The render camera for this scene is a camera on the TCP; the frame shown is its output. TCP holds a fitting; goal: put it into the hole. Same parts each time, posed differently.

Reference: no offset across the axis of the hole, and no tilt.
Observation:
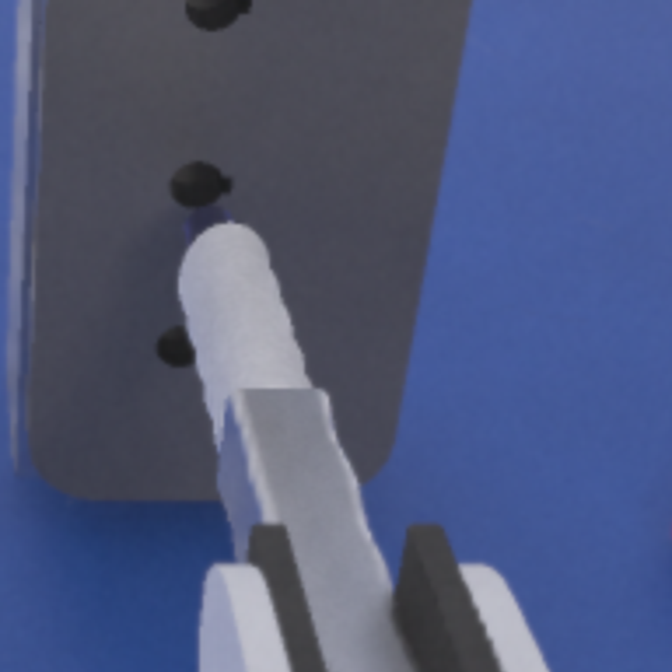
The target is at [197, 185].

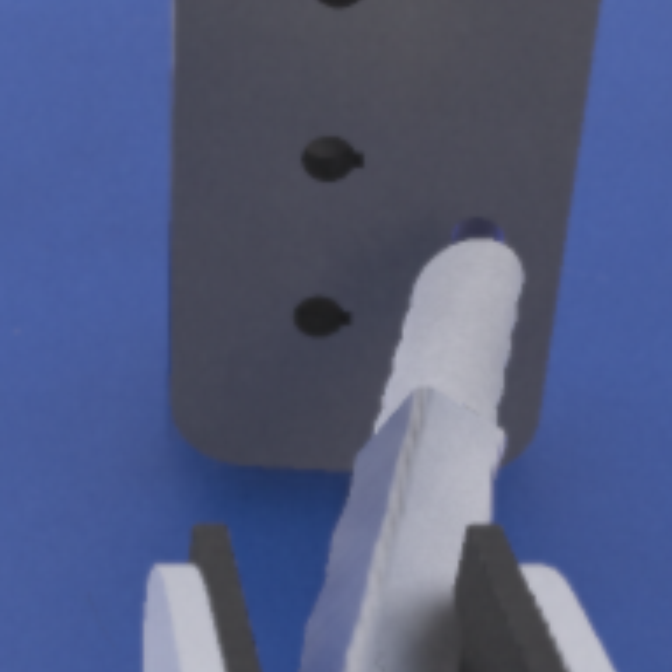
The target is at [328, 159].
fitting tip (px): [478, 238]
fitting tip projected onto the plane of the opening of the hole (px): [459, 157]

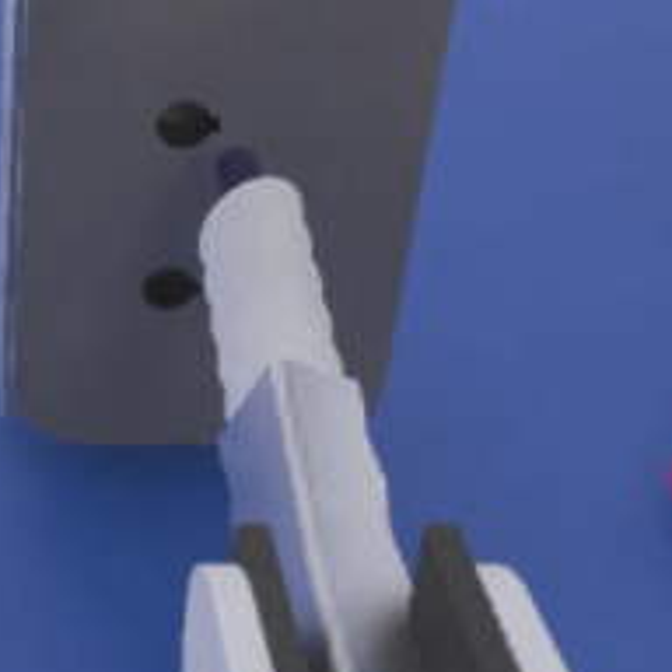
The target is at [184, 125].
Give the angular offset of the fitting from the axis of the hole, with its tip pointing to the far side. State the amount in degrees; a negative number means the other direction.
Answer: -4
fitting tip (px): [237, 166]
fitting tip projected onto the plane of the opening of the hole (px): [225, 125]

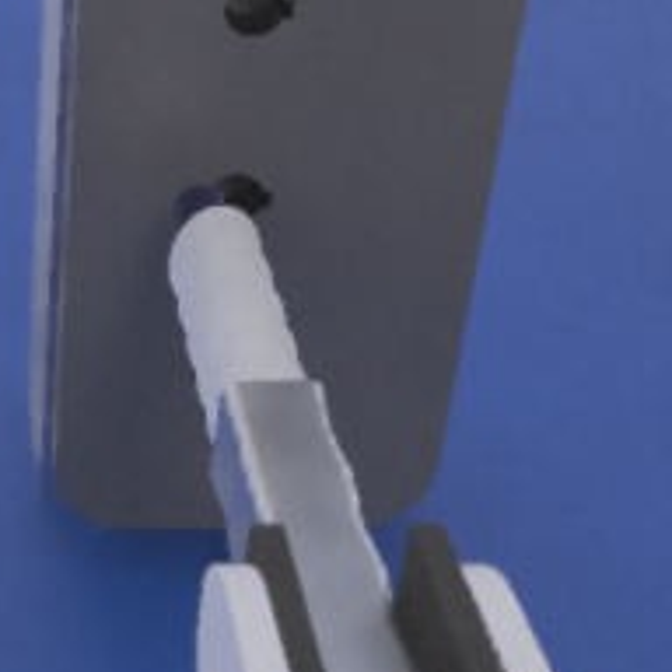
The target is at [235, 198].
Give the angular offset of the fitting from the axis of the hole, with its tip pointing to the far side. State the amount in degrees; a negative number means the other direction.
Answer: -3
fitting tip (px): [198, 205]
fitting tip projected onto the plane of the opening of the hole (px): [198, 203]

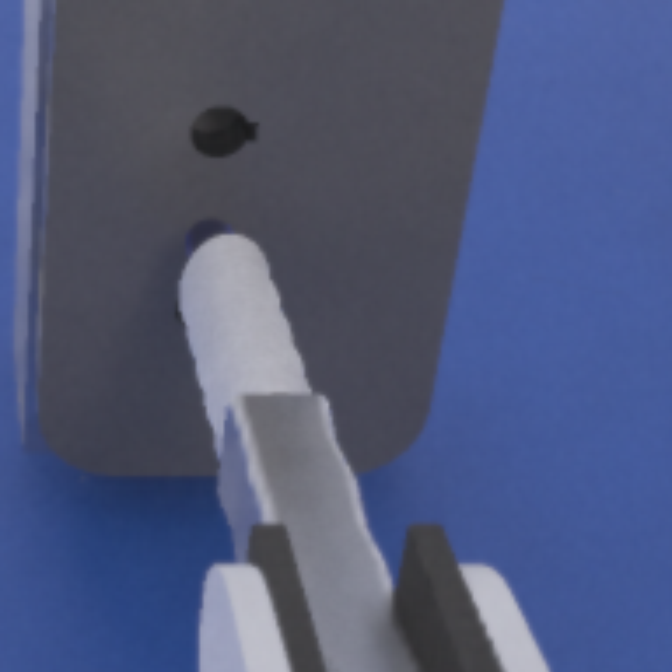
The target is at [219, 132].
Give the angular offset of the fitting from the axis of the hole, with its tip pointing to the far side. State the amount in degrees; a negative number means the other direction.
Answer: 1
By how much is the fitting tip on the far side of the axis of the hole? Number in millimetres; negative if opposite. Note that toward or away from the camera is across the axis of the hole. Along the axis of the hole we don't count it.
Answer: 10.2
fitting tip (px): [209, 239]
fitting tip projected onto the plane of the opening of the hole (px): [209, 238]

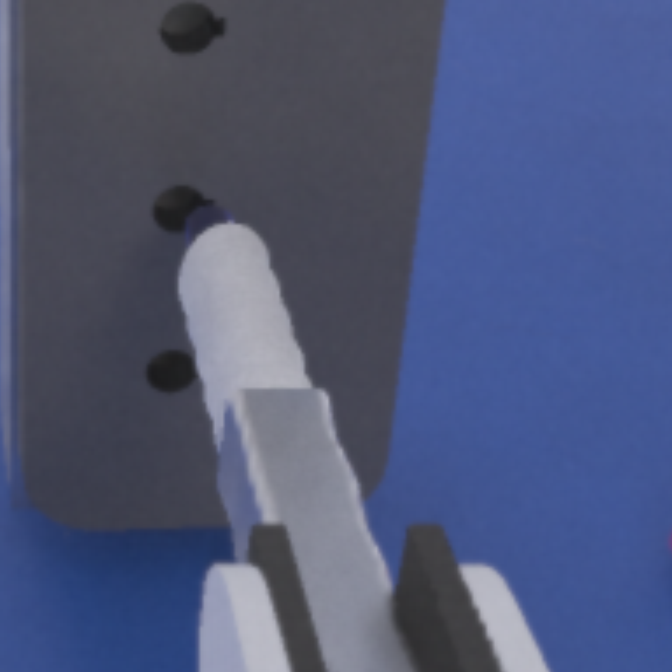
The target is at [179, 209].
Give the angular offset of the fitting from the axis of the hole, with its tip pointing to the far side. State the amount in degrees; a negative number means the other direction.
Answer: -1
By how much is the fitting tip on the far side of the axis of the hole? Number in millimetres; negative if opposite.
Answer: -1.6
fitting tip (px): [208, 225]
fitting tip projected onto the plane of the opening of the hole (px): [196, 188]

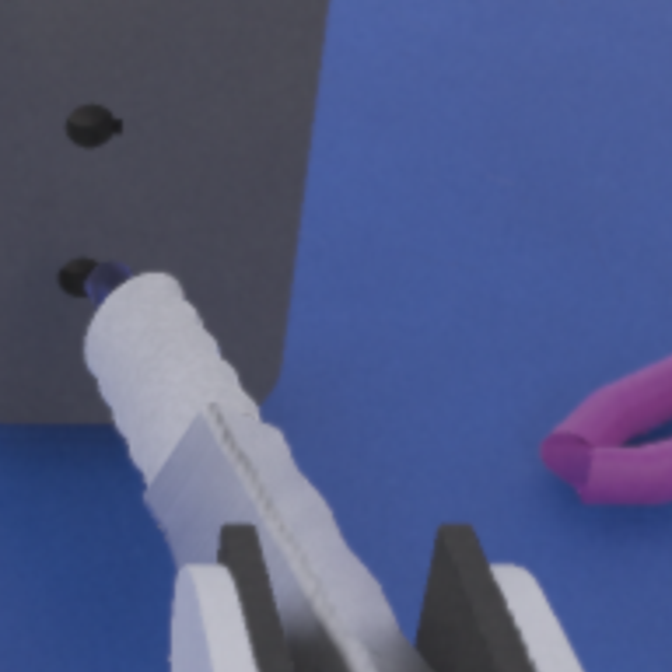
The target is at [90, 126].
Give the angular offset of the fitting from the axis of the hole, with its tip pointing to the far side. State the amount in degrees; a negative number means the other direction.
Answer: 4
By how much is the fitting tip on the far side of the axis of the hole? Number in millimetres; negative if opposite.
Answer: 3.5
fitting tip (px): [109, 282]
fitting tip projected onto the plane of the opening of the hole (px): [86, 156]

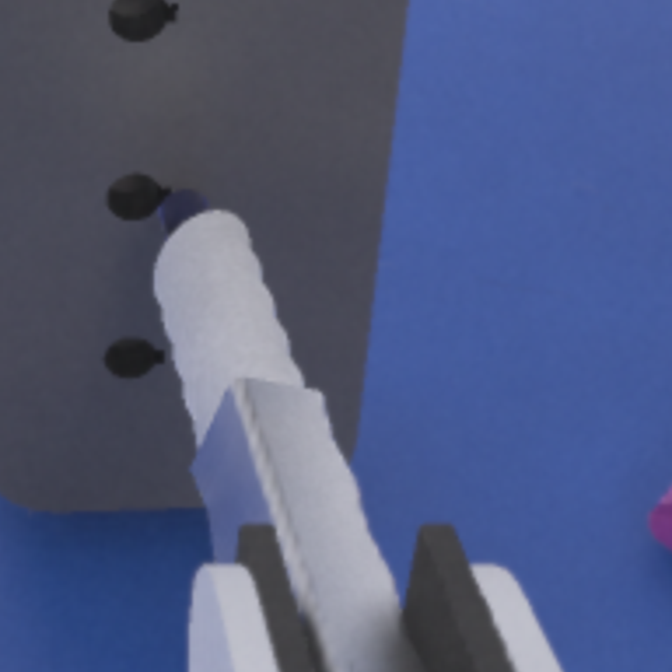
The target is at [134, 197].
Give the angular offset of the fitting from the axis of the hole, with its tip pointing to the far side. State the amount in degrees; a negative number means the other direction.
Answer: 0
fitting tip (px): [183, 209]
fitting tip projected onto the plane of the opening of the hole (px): [180, 196]
